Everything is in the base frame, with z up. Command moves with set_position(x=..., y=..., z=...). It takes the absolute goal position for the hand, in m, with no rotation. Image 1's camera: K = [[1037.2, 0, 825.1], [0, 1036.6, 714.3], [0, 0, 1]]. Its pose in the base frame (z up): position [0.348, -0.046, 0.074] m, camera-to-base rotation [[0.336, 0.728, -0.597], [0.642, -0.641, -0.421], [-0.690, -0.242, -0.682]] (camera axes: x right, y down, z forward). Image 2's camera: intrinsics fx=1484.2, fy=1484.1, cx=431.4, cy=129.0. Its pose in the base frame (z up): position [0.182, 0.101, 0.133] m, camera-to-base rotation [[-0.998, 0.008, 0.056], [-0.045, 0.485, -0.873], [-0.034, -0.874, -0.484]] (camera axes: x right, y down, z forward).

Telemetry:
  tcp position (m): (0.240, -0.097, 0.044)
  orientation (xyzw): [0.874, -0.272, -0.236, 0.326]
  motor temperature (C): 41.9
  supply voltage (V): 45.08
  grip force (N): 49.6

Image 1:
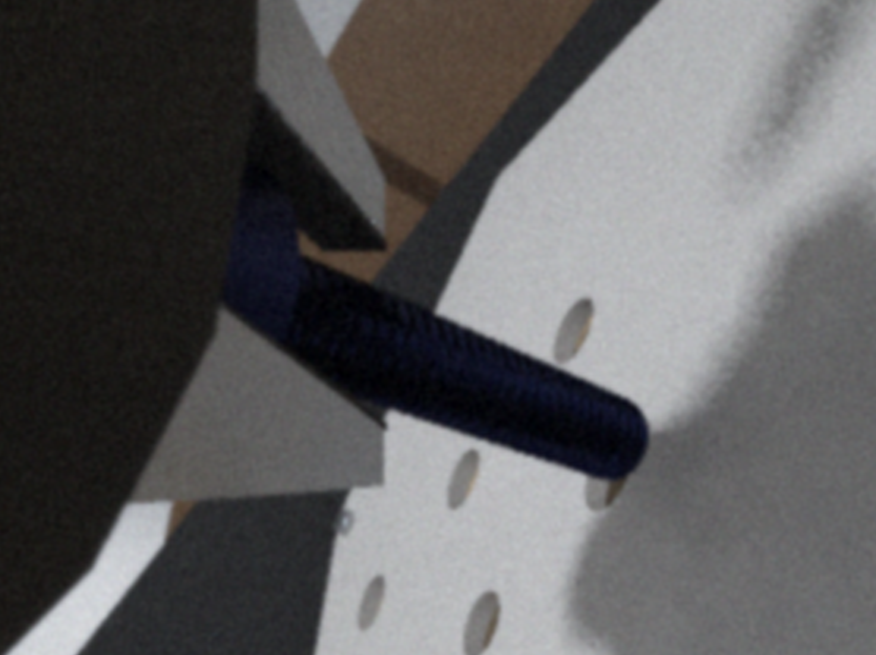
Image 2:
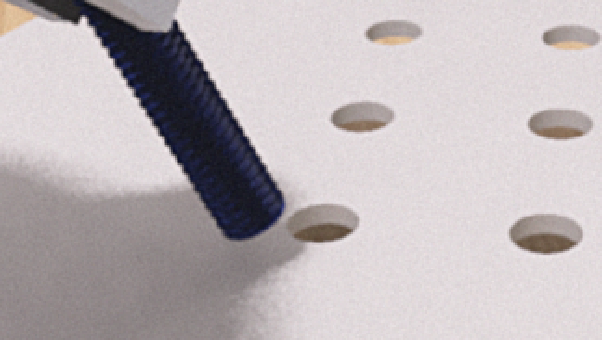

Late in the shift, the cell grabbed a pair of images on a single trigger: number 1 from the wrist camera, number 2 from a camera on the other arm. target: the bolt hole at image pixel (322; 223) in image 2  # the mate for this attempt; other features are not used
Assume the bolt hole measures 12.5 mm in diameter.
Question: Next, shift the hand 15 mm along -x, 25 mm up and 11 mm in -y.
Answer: set_position(x=0.225, y=-0.108, z=0.069)
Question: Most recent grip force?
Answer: 49.6 N
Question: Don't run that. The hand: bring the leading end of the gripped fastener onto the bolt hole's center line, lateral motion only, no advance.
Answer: set_position(x=0.231, y=-0.107, z=0.044)
